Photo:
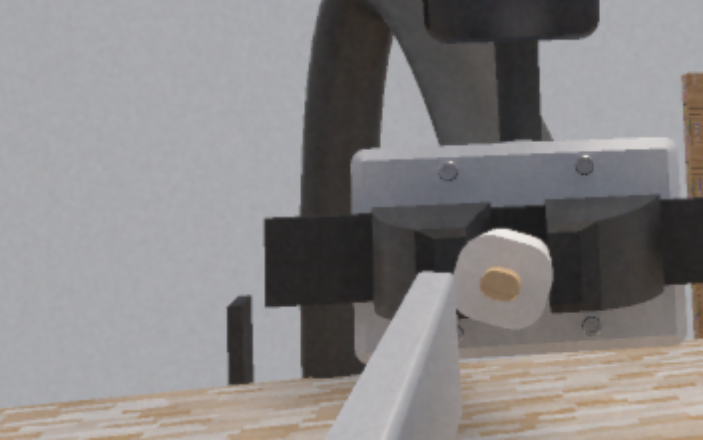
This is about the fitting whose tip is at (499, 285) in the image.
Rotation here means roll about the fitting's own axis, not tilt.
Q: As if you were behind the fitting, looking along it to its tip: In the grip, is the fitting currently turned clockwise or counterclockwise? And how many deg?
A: Counterclockwise, 19°
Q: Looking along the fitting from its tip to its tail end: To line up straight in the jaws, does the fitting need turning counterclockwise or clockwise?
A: Counterclockwise
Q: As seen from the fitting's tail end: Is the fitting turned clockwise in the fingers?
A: No
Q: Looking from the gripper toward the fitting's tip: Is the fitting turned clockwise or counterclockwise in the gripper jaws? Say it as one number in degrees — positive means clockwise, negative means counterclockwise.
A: -19
